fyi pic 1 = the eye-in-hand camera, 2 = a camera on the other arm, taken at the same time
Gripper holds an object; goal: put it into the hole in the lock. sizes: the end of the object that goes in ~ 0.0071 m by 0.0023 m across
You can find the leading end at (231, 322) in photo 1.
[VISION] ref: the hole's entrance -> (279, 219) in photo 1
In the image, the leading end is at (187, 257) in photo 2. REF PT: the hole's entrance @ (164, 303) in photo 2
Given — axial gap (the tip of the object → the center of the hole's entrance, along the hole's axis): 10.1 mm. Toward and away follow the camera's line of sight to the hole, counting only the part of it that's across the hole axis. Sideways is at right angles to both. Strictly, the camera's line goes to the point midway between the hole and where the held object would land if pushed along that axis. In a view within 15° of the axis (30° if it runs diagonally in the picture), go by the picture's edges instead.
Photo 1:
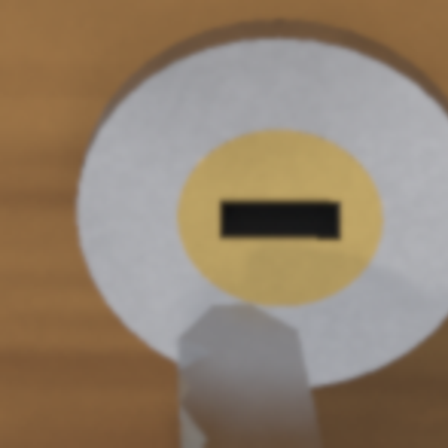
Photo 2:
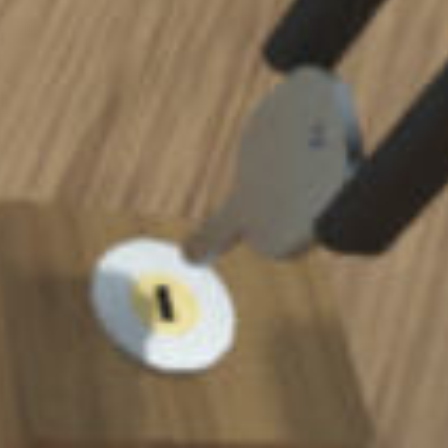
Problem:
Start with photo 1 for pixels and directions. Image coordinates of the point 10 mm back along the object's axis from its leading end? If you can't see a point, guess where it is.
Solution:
(247, 431)

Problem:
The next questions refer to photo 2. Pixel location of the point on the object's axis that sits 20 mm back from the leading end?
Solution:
(254, 200)

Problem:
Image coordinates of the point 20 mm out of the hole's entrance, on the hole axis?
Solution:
(214, 236)

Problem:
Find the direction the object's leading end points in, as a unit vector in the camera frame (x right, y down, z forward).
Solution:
[-0.53, 0.41, 0.75]

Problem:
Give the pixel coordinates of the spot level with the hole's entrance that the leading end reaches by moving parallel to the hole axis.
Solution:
(162, 290)

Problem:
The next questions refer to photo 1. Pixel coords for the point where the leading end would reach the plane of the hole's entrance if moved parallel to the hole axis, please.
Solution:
(237, 216)

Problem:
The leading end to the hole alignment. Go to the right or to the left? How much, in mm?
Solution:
3 mm right

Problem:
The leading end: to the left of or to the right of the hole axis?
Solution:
Left

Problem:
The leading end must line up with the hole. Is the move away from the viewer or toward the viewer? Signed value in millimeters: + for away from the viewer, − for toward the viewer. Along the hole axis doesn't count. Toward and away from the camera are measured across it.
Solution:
0

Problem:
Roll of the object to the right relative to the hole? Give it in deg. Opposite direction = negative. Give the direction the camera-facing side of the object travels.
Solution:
0

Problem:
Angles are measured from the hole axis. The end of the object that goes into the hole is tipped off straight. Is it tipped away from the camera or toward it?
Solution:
away

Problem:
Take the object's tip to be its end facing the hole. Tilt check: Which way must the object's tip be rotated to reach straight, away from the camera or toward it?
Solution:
The tip must be rotated 6° toward the camera.

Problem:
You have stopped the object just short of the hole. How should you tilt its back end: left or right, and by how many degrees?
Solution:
Left, 7°

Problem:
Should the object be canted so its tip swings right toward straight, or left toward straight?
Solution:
Right
